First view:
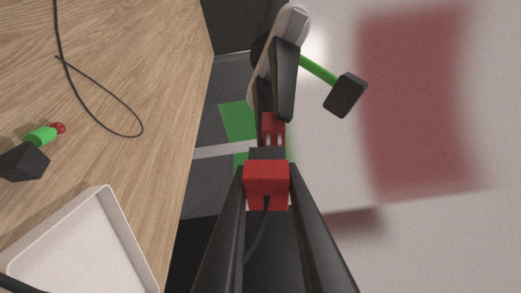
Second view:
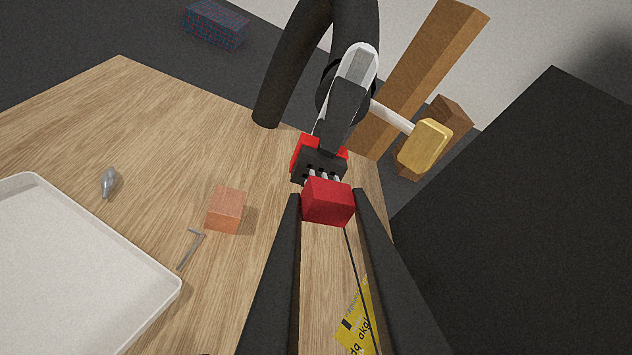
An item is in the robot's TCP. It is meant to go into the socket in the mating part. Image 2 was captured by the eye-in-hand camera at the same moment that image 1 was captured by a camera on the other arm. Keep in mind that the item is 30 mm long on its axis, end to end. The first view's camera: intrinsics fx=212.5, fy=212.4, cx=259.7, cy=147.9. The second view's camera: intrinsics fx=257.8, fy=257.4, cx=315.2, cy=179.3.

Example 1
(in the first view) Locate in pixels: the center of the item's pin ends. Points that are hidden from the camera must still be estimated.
[274, 152]

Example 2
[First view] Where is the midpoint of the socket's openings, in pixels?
[268, 162]

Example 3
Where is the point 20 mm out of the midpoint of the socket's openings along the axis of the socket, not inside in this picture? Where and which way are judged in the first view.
[268, 143]

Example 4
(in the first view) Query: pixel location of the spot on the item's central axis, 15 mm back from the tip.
[274, 136]

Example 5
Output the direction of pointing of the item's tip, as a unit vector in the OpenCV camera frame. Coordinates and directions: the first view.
[-0.03, 0.80, -0.61]

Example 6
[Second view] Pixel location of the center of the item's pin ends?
[321, 179]

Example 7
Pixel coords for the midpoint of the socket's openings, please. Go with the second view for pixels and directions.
[318, 175]

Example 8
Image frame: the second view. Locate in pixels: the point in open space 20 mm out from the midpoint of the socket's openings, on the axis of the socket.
[319, 194]

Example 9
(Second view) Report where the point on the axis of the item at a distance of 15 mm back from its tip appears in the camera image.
[325, 195]

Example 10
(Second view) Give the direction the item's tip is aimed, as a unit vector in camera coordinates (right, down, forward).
[-0.14, -0.62, 0.78]

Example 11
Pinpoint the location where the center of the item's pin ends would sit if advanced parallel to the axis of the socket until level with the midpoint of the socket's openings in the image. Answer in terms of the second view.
[320, 169]

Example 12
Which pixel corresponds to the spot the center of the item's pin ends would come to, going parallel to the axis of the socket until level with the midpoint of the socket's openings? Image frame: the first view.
[274, 163]

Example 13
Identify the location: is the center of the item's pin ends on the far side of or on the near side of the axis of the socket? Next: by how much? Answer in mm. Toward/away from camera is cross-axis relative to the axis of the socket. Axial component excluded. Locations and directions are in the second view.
4.0 mm to the near side

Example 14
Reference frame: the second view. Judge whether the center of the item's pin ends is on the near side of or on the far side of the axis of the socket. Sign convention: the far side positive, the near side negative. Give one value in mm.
-4.0

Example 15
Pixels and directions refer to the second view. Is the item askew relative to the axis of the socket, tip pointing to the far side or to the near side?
Near side

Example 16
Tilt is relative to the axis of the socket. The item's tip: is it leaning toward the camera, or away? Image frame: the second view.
toward

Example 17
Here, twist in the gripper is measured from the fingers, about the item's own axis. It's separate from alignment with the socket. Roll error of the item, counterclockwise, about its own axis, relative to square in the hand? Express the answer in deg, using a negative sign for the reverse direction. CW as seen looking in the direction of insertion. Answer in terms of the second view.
-27
